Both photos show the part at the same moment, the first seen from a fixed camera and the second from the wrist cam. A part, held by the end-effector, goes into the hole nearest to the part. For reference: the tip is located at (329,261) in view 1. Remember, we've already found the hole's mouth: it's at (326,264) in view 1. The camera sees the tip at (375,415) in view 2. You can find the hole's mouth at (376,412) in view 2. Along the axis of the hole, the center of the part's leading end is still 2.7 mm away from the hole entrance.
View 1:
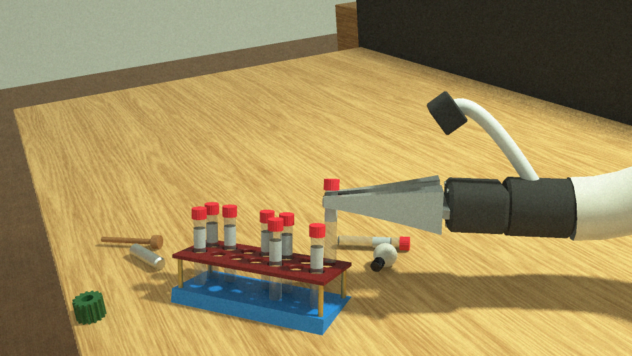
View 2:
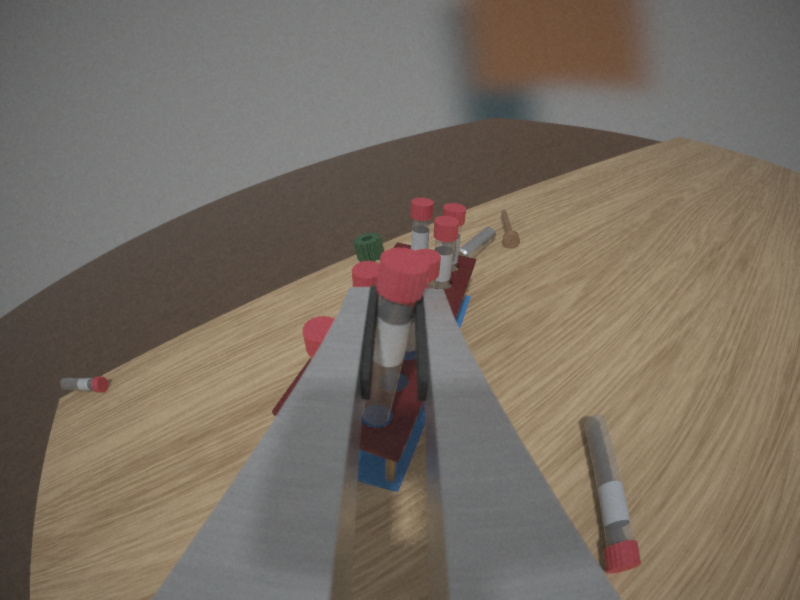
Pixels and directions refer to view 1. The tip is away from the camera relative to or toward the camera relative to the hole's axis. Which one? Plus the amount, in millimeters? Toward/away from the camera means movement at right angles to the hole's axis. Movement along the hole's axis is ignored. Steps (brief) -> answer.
View 1: tip at (329,261), hole at (326,264)
View 2: tip at (375,415), hole at (376,412)
Let g be the gap along the axis, d the offset away from view 1's camera, and s the offset to the right in view 1
s ≈ 3.2 mm
In view 1 it looks 2.4 mm out along the axis: 0.95 g + 0.32 d = 2.4
In view 2 it looks -0.4 mm across the axis (right is positive): 1.0 d + 0.01 s = -0.4
Solving: g = 2.7 mm, d = -0.4 mm
So: 0.4 mm toward
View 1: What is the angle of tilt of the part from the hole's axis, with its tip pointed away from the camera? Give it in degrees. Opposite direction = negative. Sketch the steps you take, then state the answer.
If it were straight, the part would be seen about 72° from end-on
It's seen about 79° from end-on
Its rear end leans 79 - 72 = 7° away from the camera, so its tip points toward the camera
So: -7
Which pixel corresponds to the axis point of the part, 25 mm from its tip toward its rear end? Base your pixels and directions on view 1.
(330,236)
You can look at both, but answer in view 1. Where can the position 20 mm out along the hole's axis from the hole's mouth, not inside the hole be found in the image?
(327,244)
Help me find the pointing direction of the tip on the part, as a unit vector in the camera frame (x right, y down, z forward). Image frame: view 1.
[-0.02, 1.00, 0.07]
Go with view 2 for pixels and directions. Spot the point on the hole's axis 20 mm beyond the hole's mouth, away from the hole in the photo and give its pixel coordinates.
(375,385)
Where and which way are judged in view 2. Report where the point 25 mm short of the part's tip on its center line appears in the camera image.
(382,379)
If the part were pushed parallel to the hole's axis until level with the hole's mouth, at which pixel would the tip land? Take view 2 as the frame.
(375,418)
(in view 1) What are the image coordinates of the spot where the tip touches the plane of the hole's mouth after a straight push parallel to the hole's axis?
(329,264)
